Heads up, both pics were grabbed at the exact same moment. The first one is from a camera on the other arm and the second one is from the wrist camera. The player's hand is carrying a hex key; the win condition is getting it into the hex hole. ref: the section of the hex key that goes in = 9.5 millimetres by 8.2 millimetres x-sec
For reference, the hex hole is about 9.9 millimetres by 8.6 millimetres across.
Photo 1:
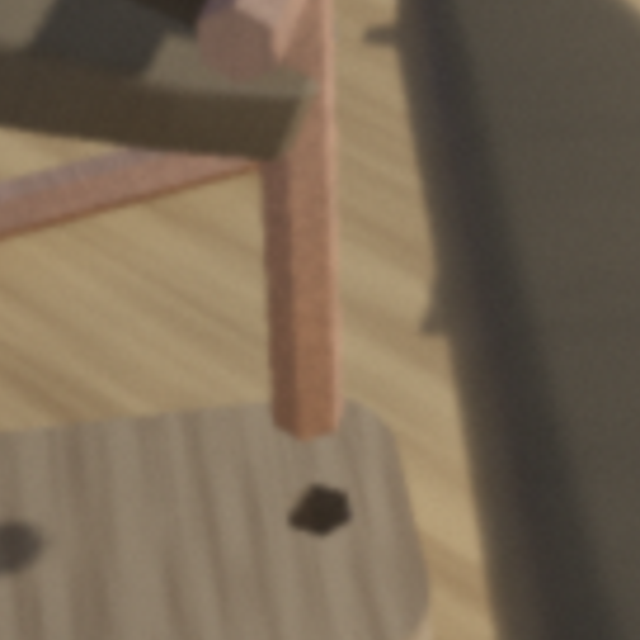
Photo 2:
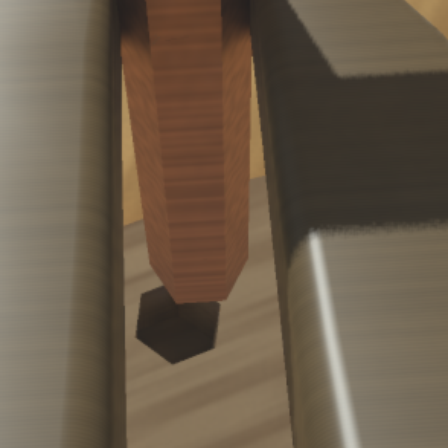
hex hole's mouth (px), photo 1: [318, 509]
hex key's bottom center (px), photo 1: [307, 420]
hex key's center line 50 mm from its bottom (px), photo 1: [295, 87]
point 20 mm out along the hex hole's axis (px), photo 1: [315, 402]
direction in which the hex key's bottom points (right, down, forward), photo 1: [0.06, 0.81, 0.58]
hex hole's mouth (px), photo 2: [178, 320]
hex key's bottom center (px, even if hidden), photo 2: [199, 263]
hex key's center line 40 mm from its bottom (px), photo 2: [187, 69]
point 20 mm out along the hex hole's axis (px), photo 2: [189, 245]
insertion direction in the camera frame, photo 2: [-0.06, 0.46, 0.89]
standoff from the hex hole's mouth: 17.6 mm
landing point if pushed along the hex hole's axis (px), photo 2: [187, 328]
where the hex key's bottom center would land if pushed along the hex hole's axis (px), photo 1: [310, 514]
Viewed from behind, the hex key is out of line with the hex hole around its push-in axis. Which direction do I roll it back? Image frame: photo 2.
Counterclockwise
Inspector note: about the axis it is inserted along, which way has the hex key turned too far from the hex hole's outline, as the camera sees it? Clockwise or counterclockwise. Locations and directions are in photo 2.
clockwise
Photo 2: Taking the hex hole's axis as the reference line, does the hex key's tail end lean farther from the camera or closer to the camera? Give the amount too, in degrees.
closer, 3°
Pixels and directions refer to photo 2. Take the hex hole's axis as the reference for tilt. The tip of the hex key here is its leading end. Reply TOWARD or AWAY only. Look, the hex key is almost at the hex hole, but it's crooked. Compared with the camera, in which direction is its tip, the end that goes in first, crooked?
AWAY
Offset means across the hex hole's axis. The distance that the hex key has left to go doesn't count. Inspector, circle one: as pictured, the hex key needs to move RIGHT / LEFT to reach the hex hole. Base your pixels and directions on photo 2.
Left
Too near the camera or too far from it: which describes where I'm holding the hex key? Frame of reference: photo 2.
Too near the camera.
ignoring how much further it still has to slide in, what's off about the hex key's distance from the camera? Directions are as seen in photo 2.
it's too close
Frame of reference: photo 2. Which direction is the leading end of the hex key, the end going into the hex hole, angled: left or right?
right
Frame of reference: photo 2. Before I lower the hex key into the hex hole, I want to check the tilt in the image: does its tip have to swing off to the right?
No
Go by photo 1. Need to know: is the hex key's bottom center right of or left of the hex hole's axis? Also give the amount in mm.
left, 1.1 mm
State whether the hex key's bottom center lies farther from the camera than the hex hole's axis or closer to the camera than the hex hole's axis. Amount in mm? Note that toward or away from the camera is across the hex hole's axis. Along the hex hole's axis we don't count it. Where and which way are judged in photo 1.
closer, 0.8 mm
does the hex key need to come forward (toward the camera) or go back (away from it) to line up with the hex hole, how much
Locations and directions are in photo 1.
back, 0.8 mm
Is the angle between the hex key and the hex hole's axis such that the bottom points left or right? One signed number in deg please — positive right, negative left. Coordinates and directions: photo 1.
0
